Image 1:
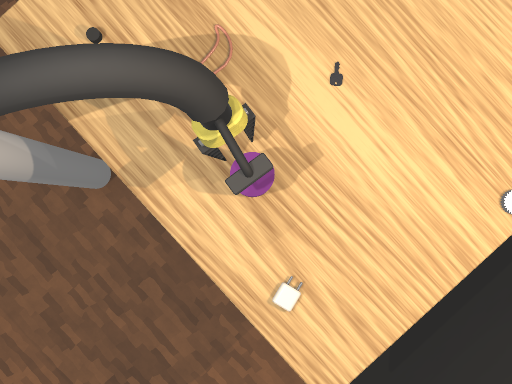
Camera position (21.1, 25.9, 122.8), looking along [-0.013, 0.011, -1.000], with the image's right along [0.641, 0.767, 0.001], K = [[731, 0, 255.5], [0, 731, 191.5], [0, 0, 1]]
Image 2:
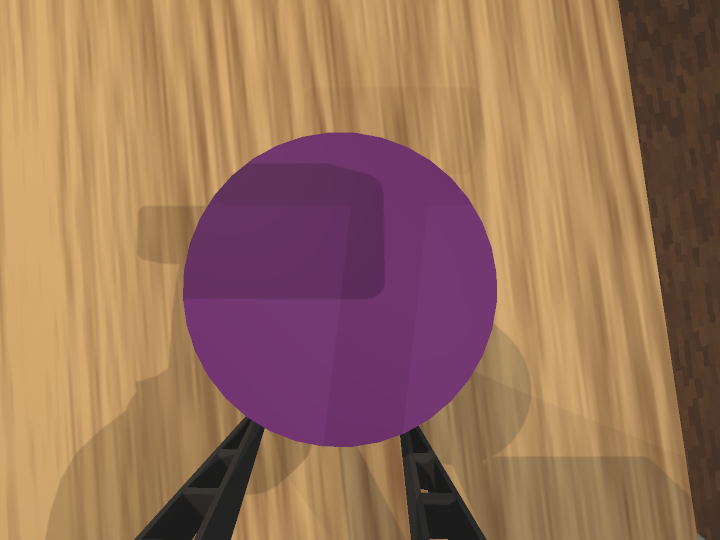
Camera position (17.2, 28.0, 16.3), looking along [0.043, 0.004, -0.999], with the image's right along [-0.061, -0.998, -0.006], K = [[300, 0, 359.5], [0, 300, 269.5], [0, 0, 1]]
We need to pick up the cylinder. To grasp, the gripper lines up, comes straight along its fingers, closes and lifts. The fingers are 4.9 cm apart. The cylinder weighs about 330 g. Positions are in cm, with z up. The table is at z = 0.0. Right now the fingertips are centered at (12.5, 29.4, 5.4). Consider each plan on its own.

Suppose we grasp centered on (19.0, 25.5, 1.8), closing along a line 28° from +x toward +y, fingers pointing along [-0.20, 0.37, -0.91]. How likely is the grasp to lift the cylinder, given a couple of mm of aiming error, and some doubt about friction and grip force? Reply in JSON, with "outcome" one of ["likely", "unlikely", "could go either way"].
{"outcome": "unlikely"}

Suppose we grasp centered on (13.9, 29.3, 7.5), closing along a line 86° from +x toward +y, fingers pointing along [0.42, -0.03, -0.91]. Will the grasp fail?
Yes

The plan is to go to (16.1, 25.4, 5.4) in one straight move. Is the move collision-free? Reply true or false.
false

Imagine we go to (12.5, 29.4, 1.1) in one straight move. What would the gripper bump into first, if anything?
Nothing

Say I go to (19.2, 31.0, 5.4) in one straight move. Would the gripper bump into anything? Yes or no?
Yes
